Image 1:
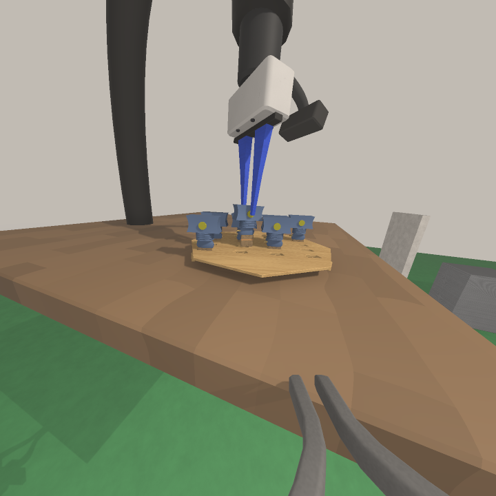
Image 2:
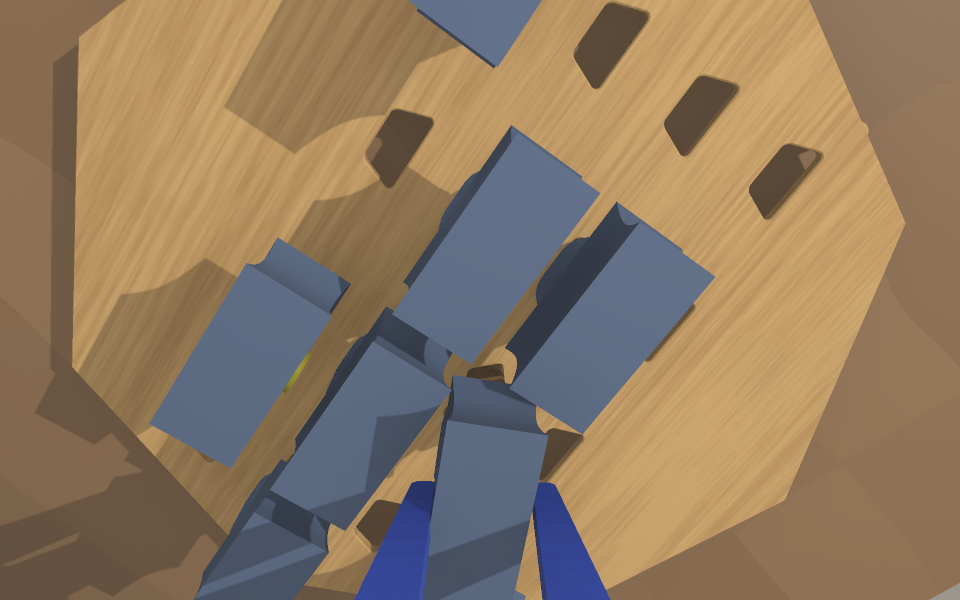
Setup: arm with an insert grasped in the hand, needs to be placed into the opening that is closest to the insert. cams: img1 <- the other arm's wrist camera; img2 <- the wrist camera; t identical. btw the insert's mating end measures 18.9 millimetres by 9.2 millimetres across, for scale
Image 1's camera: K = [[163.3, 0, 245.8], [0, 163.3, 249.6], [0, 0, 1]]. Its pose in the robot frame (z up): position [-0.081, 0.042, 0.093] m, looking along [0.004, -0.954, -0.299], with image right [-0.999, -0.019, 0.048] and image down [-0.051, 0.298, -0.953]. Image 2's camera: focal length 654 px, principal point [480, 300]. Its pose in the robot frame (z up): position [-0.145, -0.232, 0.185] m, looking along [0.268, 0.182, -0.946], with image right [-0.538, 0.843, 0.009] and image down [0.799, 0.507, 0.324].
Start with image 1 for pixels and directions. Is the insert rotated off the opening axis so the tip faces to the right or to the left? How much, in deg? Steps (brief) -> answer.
Tip at [245, 245]
50 mm back along its center line: [248, 210]
If it were straight, that would be at [247, 210]
The difference has a component of 0.9 px to the right
At about 0.73 px/mm, that's 0.9 / 0.73 = 1.2 mm
Its back end leans asin(1.2 / 50) = 1° that way, so its tip points to the left
Answer: left, 1°

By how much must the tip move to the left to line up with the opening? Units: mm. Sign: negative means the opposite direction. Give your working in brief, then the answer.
Tip at [245, 245], opening at [242, 245]
Gap along the axis ≈ 0.5 mm
Pushed straight in, it lands at [245, 246]
Its miss has a component of 3.4 px to the right
Scale that way ≈ 0.68 px/mm
Offset = 3.4 / 0.68 = 5.0 mm
Answer: 5.0

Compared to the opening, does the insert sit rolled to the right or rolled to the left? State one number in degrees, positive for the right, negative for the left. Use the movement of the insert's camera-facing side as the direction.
26

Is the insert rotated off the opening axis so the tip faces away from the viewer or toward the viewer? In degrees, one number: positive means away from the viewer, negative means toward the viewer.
-2

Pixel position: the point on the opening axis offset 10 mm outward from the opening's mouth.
[242, 239]

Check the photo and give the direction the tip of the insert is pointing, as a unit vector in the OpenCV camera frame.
[-0.07, 0.96, 0.27]

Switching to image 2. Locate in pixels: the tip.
[481, 392]

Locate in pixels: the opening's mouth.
[470, 405]

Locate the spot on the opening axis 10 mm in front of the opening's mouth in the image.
[470, 424]

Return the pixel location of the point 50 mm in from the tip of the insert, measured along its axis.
[479, 501]

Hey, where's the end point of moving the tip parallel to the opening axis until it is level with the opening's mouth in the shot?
[481, 391]
